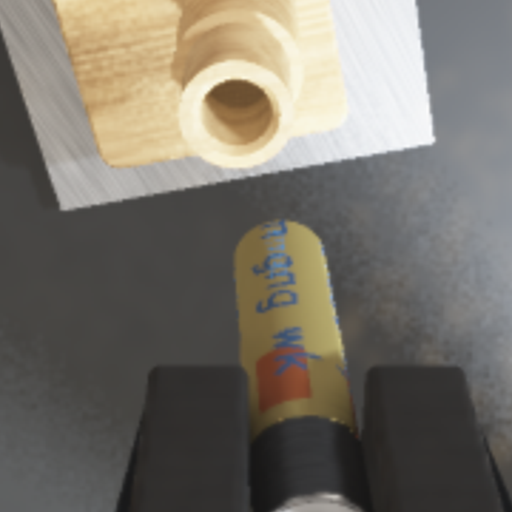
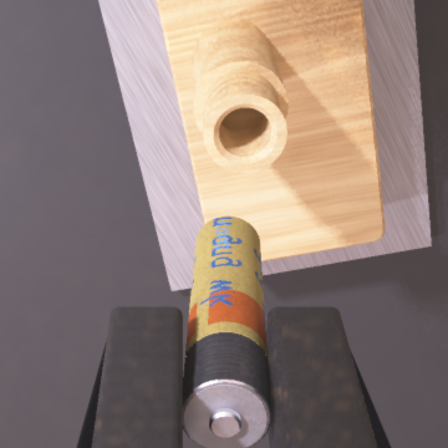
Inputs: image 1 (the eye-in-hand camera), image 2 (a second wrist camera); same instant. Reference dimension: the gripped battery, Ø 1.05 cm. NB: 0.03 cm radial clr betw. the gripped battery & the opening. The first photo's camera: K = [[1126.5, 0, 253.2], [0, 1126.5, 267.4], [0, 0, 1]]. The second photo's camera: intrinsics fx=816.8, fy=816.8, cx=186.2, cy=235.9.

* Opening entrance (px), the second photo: (245, 134)
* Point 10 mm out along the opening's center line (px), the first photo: (235, 144)
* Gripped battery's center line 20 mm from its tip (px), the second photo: (227, 308)
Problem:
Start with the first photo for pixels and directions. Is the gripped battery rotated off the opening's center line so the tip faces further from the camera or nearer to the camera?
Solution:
Nearer
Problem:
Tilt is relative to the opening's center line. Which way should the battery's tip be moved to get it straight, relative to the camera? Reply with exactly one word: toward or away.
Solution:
away
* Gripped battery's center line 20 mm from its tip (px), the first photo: (292, 364)
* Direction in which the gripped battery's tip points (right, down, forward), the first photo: [-0.05, -0.55, 0.83]
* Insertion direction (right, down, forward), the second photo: [0.00, -0.47, 0.88]
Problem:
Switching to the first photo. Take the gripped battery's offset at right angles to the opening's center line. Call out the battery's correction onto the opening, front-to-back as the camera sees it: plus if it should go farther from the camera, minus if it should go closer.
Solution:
+1.9 mm
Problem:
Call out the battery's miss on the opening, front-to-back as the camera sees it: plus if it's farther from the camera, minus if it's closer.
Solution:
-1.9 mm
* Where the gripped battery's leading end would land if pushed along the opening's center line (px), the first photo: (273, 104)
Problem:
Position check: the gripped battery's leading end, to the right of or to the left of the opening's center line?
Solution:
Right
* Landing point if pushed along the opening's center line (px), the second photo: (218, 143)
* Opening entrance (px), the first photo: (236, 115)
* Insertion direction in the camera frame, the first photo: [0.00, -0.53, 0.85]
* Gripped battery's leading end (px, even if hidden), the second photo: (227, 244)
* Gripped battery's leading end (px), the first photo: (279, 257)
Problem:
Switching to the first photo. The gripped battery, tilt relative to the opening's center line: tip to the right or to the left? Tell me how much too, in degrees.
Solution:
2.9° left
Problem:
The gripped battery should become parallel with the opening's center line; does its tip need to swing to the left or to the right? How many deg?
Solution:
2.9° right
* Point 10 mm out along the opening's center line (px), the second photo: (248, 152)
